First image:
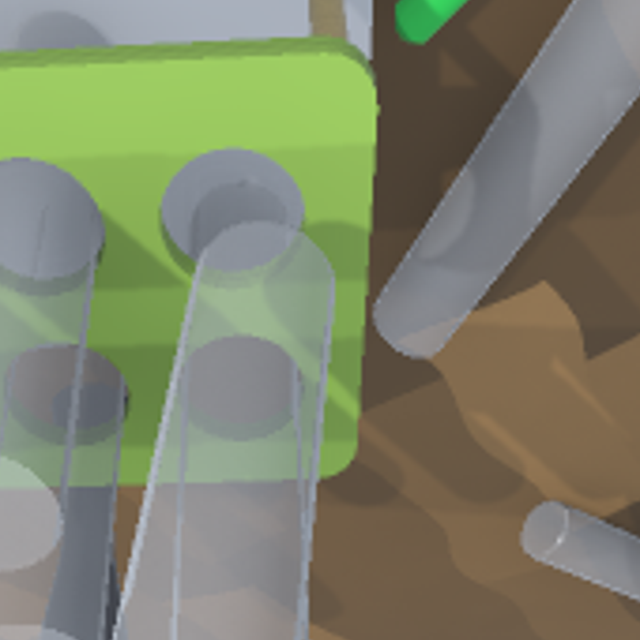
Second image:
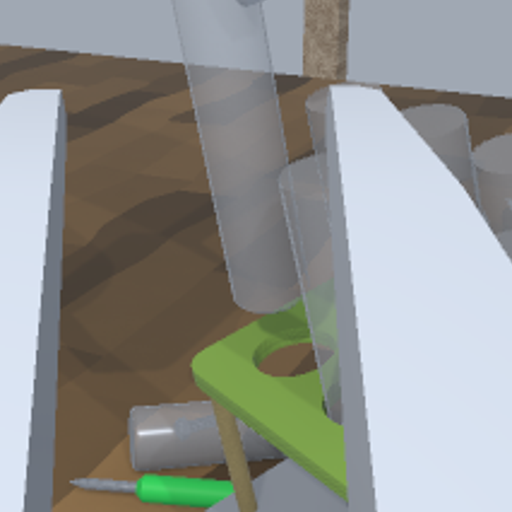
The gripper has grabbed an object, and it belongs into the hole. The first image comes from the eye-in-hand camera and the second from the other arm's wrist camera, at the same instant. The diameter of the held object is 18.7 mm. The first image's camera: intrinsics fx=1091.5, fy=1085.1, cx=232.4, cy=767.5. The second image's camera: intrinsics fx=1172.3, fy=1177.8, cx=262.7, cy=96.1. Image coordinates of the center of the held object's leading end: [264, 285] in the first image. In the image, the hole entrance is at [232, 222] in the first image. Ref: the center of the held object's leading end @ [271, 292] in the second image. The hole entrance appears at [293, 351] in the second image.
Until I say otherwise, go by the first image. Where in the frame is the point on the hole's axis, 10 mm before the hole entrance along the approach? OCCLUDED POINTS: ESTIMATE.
[232, 264]
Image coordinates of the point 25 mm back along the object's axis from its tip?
[245, 405]
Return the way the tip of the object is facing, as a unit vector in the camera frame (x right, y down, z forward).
[0.11, -0.82, 0.56]
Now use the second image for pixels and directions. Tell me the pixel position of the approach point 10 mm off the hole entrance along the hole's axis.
[286, 316]
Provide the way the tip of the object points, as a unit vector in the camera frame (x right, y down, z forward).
[0.16, 0.88, 0.45]
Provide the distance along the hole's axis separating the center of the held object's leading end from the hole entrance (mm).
15.2
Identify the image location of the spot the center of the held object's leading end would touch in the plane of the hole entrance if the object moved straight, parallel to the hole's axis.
[283, 345]
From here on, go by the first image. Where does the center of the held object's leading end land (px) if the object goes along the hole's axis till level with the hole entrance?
[263, 221]
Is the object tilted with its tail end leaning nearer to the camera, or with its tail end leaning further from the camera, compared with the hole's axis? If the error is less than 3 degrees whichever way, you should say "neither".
neither
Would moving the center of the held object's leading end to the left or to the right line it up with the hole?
left
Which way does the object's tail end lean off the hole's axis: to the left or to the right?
left
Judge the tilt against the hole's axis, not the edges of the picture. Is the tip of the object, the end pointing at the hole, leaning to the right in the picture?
Yes
